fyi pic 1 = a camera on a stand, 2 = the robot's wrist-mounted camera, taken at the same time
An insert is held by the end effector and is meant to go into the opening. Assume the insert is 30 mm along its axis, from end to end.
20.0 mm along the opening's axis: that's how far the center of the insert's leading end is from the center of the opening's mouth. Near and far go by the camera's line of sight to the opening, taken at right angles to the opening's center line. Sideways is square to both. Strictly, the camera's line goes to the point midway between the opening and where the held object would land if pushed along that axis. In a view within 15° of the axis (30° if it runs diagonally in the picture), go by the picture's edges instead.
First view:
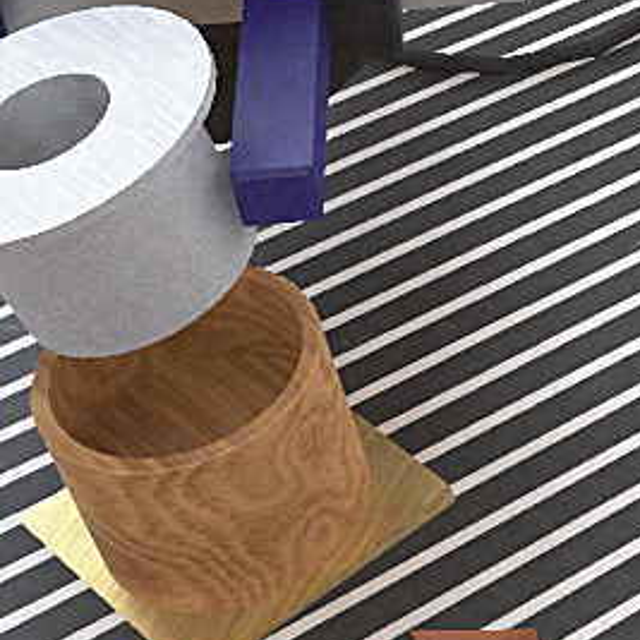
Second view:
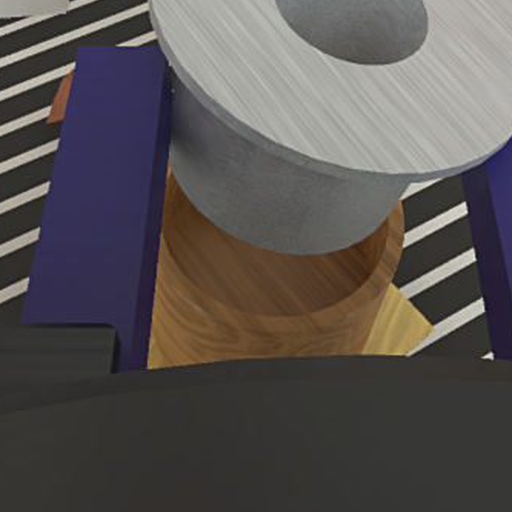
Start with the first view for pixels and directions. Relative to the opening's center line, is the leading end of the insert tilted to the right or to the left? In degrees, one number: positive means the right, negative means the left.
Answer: +9
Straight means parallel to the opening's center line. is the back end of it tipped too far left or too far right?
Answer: left
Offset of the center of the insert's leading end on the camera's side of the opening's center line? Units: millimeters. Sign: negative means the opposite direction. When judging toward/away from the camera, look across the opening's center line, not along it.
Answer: -1
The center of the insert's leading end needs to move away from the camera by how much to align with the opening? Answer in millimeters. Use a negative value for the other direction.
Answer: -1
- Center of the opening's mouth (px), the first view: [176, 361]
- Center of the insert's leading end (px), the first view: [140, 264]
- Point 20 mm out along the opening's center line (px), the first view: [139, 271]
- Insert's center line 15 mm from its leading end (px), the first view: [92, 194]
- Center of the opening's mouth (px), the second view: [275, 210]
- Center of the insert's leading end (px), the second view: [286, 144]
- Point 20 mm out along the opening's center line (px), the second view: [286, 137]
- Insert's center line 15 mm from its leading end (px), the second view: [315, 80]
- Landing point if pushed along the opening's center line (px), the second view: [275, 217]
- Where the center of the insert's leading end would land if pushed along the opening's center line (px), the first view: [178, 354]
